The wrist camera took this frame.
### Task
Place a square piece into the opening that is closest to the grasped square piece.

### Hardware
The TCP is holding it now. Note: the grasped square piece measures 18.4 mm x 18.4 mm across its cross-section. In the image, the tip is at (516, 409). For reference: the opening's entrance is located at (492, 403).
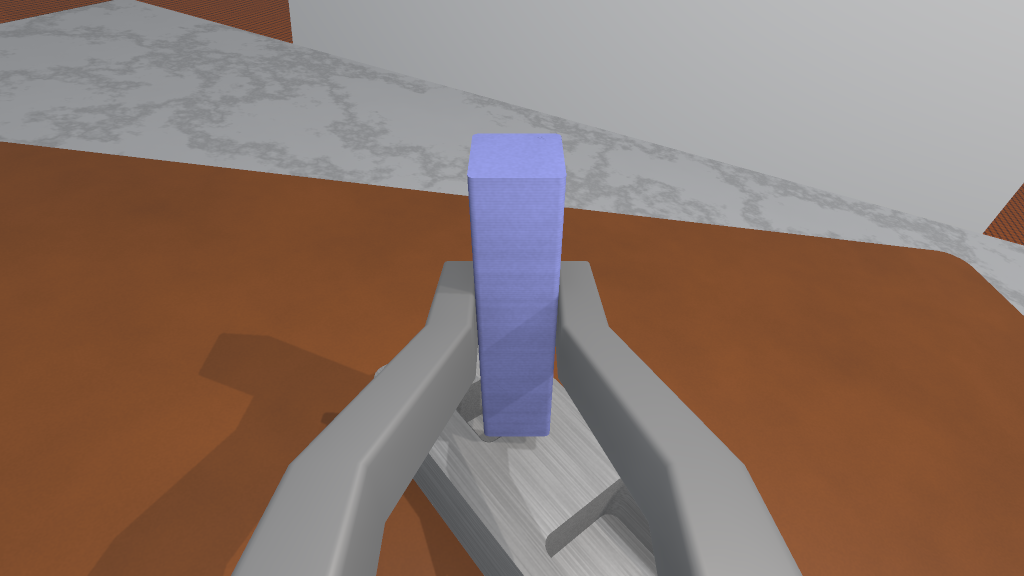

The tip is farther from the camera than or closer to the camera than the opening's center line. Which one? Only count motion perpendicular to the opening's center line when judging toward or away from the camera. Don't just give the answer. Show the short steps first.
Tip at (516, 409), opening at (492, 403)
Gap along the axis ≈ 6.6 mm
Pushed straight in, it lands at (513, 423)
Its miss has a component of 14.5 px closer to the camera
Scale that way ≈ 2.67 px/mm
Offset = 14.5 / 2.67 = 5.4 mm
Answer: Closer
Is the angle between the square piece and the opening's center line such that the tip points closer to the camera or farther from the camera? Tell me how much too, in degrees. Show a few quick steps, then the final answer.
Tip at (516, 409)
50 mm back along its center line: (516, 276)
If it were straight, that would be at (547, 275)
The difference has a component of 5.5 px closer to the camera
At about 2.62 px/mm, that's 5.5 / 2.62 = 2.1 mm
Its upper end leans asin(2.1 / 50) = 2° that way, so its tip points farther from the camera
Answer: Farther, 2°
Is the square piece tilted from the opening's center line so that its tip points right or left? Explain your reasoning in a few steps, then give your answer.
Tip at (516, 409)
50 mm back along its center line: (516, 276)
If it were straight, that would be at (547, 275)
The difference has a component of 29.8 px left
At about 4.3 px/mm, that's 29.8 / 4.3 = 6.9 mm
Its upper end leans asin(6.9 / 50) = 8° that way, so its tip points right
Answer: Right
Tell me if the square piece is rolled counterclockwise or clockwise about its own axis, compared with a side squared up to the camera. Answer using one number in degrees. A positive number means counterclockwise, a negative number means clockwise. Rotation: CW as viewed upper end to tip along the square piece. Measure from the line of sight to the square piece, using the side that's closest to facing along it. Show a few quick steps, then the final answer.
Across its tip, its midline runs from (485, 409) to (548, 409)
Square to the camera, that would run from (485, 409) to (548, 409)
So it's rolled about 0°
Answer: 0
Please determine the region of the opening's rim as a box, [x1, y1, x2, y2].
[446, 369, 539, 443]
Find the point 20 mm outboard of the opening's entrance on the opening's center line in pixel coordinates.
(501, 359)
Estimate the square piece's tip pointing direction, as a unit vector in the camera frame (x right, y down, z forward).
[0.00, 0.76, 0.66]
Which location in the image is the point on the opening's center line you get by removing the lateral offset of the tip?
(495, 389)
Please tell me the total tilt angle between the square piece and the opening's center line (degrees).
8°
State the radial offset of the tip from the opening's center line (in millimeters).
9.1 mm
